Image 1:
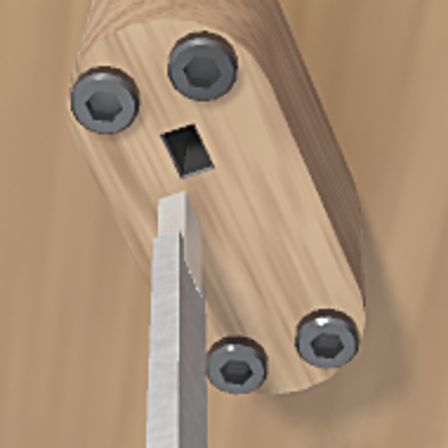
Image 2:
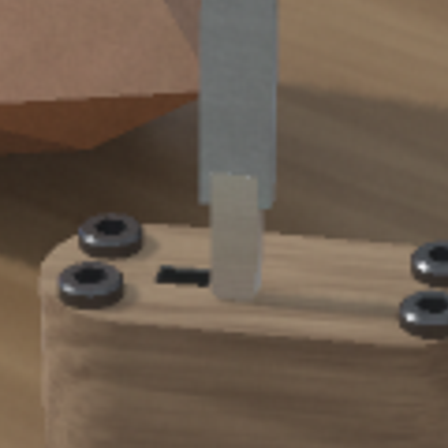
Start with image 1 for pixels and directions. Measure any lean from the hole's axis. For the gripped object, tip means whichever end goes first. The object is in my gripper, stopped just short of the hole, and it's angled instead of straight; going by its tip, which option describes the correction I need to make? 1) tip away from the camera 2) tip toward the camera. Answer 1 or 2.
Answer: 2
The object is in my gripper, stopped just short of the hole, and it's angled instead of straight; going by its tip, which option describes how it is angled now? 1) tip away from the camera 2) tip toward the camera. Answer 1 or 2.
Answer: 1
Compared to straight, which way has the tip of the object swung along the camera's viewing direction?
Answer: Away from the camera
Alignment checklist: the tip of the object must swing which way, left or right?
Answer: right
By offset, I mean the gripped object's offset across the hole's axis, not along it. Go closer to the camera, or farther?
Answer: Closer.
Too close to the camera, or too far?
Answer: Too far.
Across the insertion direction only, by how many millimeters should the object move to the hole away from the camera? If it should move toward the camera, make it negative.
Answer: -6 mm
